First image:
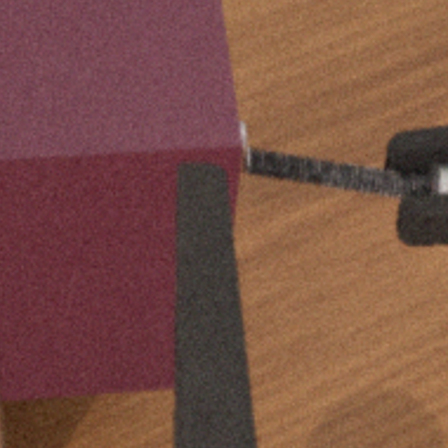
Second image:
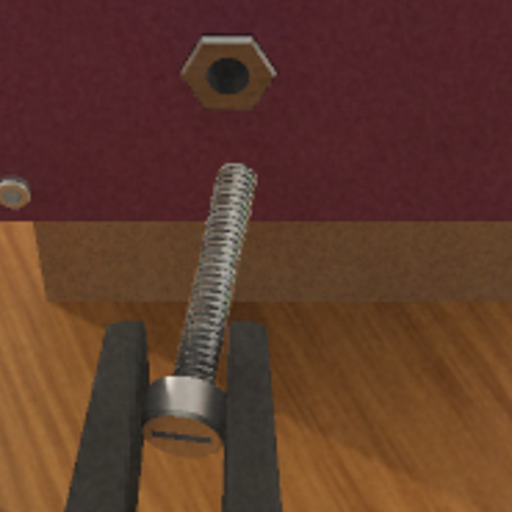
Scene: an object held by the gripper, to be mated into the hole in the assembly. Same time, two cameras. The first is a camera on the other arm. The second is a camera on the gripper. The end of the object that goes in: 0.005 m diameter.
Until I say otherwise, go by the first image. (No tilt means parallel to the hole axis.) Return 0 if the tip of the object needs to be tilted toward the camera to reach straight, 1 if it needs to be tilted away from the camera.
1

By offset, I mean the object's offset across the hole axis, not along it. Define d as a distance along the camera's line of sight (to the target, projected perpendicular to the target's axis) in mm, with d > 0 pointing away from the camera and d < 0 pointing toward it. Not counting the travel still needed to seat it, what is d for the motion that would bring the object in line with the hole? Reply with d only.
-8.1

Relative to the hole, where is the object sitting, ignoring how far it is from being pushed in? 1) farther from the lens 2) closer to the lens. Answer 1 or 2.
1

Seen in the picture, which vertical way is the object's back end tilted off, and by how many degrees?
Down, 12°

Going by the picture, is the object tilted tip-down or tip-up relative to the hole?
tip-up

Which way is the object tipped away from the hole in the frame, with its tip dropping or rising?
rising

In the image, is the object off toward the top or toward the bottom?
Bottom
